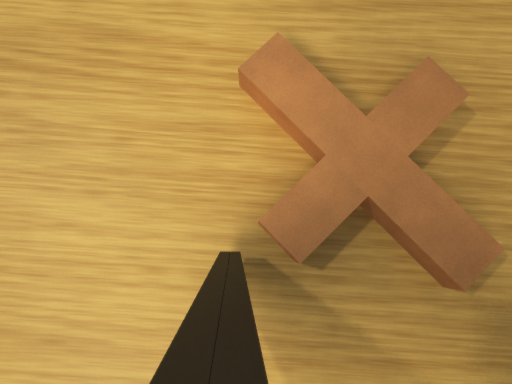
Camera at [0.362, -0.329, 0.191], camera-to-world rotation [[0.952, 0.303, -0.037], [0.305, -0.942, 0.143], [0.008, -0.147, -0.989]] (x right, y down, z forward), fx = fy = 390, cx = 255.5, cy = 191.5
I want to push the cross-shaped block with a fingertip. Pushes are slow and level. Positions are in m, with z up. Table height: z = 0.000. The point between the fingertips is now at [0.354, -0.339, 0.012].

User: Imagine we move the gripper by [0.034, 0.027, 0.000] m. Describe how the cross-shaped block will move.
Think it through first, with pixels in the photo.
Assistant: The push goes from [230, 265] to [319, 231].
In the photo, it goes mostly right.
The center of mass is at [361, 160].
The push's line passes below the center of mass.
Pushing right, below the center of mass, turns it counterclockwise.
Answer: It slides, and turns counterclockwise by about 10° (seen from above).

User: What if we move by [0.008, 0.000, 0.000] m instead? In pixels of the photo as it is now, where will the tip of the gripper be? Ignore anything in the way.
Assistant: [248, 271]

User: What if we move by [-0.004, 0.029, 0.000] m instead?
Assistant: [241, 202]
